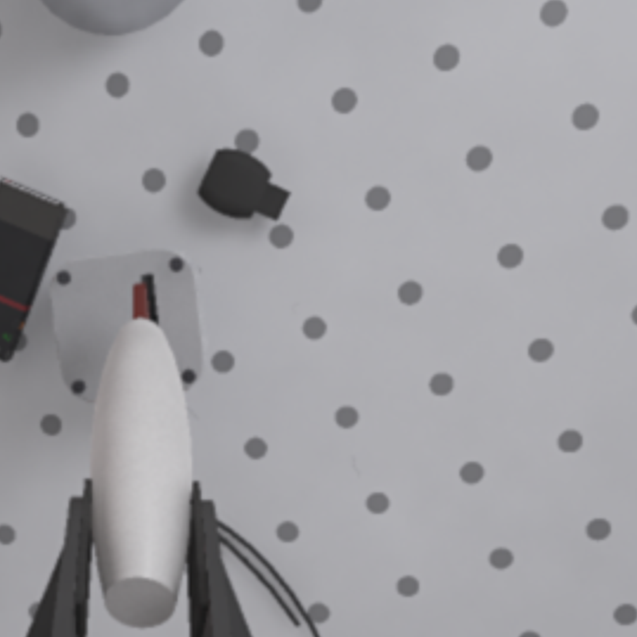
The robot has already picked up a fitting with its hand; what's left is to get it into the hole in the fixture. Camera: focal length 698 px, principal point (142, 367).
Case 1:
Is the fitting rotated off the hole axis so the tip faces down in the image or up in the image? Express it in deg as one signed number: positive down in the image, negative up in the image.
-33

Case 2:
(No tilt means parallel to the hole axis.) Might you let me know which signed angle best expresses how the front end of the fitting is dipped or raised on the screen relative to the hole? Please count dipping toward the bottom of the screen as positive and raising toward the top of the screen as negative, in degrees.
-33°

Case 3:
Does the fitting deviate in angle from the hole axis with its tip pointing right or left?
Left

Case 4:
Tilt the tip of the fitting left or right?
Right

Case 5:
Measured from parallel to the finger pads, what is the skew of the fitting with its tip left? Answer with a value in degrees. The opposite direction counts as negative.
0

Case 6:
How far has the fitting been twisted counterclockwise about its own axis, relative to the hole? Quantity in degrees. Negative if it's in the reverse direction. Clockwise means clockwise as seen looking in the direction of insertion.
-4

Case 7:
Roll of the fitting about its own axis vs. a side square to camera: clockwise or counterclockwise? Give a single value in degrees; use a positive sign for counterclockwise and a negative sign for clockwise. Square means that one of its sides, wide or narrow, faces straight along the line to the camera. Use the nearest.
5
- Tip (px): (141, 300)
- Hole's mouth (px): (149, 300)
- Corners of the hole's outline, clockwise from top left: (140, 274), (153, 273), (159, 326), (146, 327)
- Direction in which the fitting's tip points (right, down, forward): [0.00, -0.67, 0.74]
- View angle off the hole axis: 7°
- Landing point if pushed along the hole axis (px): (147, 297)
